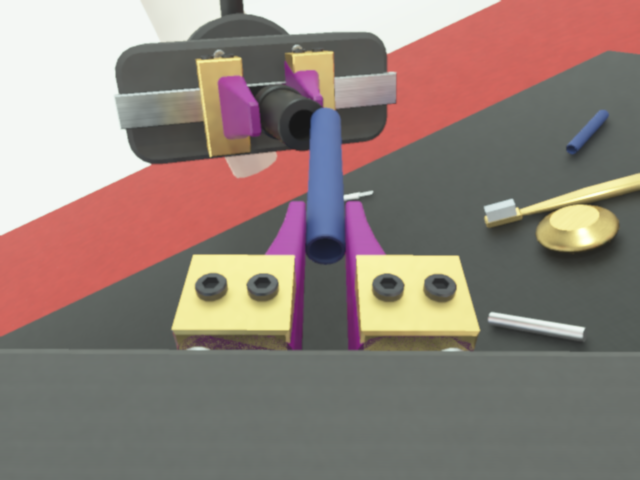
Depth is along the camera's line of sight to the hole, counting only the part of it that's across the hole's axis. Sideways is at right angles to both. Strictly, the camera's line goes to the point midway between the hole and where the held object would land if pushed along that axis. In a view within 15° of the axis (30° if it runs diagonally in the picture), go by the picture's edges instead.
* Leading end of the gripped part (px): (325, 121)
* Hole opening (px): (303, 125)
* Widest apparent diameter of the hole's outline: 32 px
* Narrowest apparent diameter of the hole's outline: 30 px
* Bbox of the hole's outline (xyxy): [288, 109, 318, 141]
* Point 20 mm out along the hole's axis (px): (323, 136)
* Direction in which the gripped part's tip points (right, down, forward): [0.01, -0.65, 0.76]
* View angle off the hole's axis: 18°
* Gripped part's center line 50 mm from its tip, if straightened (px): (392, 152)
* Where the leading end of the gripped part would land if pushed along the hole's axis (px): (323, 120)
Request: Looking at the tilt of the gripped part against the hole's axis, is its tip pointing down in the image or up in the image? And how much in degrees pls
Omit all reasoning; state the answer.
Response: Up, 25°
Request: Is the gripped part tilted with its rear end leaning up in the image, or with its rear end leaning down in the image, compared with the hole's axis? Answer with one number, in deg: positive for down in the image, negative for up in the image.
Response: 25
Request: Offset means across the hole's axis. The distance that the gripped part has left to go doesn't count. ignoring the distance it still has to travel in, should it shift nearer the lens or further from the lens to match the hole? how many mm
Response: nearer the lens, 5 mm
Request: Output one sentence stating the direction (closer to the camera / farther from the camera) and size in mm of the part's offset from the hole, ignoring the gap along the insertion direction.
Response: The part is 5 mm farther from the camera.
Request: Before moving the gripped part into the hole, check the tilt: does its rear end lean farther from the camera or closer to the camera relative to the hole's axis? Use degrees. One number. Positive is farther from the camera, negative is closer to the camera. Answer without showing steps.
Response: -7
